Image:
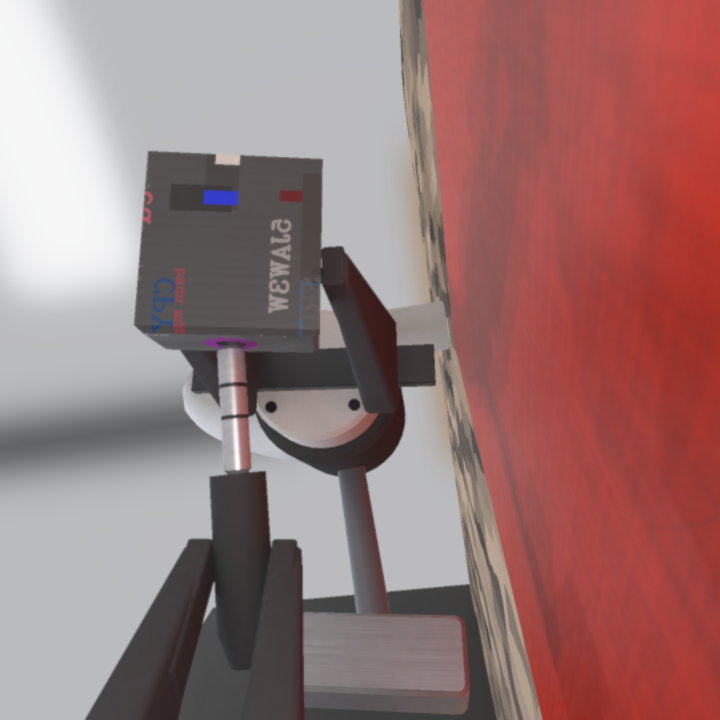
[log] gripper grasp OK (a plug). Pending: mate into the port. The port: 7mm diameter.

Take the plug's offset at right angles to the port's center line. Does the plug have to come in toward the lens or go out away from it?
in
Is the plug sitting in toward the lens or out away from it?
out
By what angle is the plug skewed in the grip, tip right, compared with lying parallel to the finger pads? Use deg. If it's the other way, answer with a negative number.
-6
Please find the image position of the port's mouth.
(231, 343)
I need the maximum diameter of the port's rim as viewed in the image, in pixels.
30 px
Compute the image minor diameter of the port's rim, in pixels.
6 px
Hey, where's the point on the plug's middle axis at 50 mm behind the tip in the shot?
(243, 563)
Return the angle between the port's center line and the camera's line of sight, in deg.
79°
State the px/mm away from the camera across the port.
0.8
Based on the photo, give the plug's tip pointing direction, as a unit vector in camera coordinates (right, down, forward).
[-0.10, -0.98, 0.17]
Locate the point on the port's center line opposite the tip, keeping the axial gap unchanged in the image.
(231, 345)
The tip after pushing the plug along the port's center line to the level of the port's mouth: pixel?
(230, 345)
